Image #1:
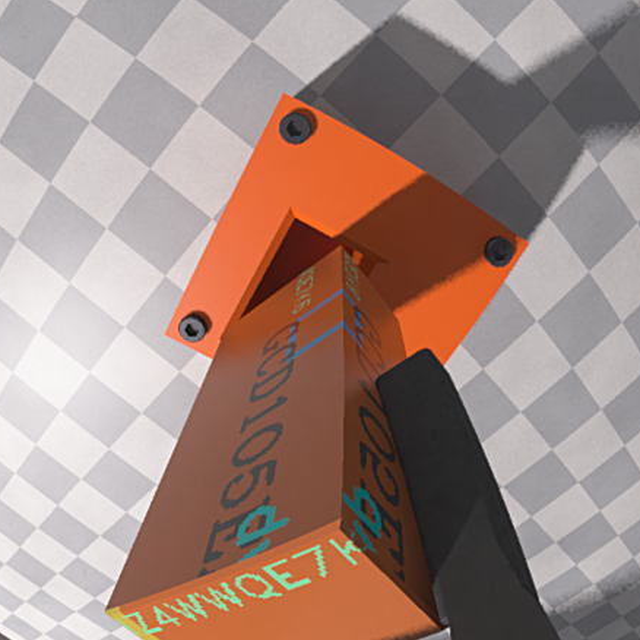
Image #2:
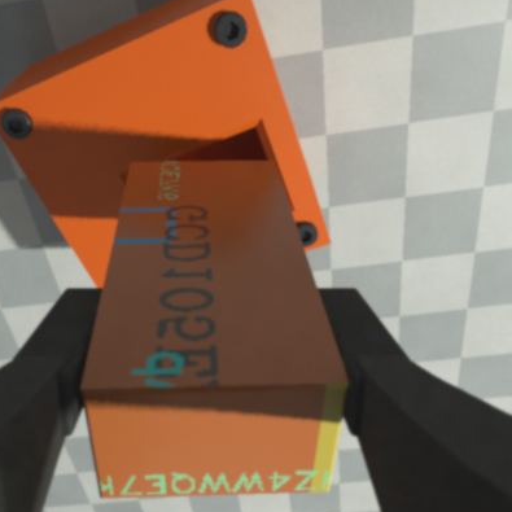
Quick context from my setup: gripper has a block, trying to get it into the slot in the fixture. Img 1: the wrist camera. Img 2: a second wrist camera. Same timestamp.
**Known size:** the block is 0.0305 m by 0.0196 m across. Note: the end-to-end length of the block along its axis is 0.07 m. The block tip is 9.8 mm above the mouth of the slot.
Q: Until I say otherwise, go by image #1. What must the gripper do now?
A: Tilt the block's back end 2.7° toward the camera, pivoting on its tip. Twist it 22.3° counterclockwise, as seen from its back end. Shift the block 2.3 mm left and 1.0 mm toward the camera. Then slide it straight in.
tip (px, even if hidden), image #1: (310, 324)
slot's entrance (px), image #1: (301, 301)
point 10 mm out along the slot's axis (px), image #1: (300, 319)
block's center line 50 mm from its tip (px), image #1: (288, 498)
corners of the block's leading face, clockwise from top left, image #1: (228, 330), (340, 247), (395, 318), (284, 390)
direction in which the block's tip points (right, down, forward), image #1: [0.21, -0.50, 0.84]
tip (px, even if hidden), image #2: (203, 202)
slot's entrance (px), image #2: (208, 192)
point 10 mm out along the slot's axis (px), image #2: (207, 212)
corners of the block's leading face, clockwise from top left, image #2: (133, 163), (271, 161), (266, 238), (139, 240)
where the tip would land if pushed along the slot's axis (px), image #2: (204, 184)
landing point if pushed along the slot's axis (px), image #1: (311, 306)

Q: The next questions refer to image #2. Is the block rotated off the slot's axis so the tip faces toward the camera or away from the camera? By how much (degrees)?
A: away, 1.2°

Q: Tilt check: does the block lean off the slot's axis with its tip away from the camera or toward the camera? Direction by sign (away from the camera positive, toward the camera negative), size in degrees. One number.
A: 1.2
